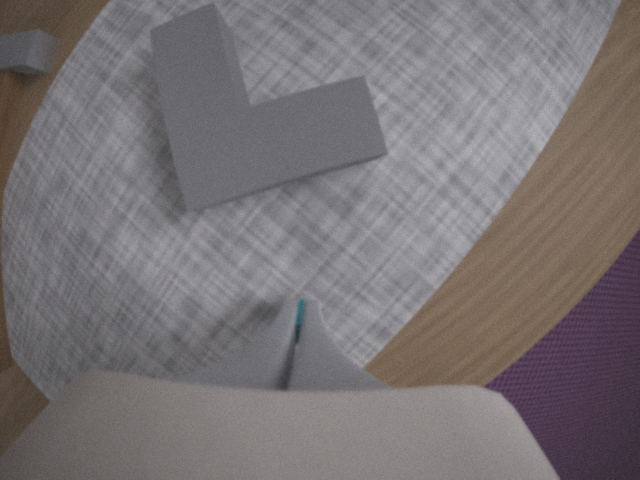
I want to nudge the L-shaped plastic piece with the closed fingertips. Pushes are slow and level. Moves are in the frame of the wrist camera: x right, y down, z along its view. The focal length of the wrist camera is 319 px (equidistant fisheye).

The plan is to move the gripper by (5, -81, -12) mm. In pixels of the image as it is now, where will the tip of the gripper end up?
(313, 108)

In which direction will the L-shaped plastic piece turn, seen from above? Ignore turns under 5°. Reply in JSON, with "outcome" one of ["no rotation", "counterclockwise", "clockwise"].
{"outcome": "counterclockwise"}
